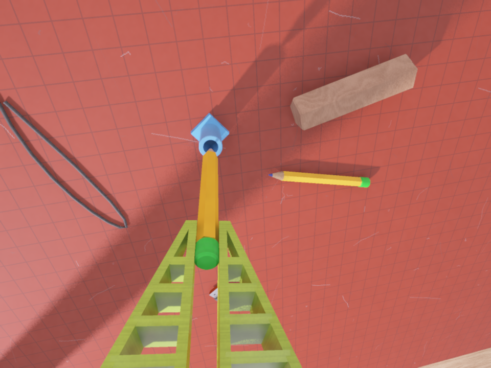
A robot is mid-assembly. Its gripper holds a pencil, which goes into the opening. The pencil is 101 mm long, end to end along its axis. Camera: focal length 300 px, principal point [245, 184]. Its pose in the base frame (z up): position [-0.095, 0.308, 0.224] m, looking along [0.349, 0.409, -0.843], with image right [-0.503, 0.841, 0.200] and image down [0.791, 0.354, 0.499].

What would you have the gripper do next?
Swing the pencil's rear end 7° toward the viewer, pivoting on its leading end. Then push it straight in.

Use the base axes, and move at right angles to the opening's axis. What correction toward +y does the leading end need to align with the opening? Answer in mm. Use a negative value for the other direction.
-0.1

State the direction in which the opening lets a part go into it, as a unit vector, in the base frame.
[0.04, 0.12, -0.99]

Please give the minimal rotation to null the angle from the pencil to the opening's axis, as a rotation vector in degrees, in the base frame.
[2, -7, -1]

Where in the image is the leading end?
[210, 148]

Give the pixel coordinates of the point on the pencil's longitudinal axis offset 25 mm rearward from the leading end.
[210, 166]

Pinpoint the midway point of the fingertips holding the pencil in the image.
[208, 226]

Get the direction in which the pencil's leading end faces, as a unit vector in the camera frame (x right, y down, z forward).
[-0.08, -0.53, 0.84]

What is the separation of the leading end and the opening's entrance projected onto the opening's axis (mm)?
2.2

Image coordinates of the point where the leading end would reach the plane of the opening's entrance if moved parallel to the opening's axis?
[210, 147]

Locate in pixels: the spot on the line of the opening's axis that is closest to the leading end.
[210, 148]

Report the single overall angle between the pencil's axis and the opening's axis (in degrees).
7
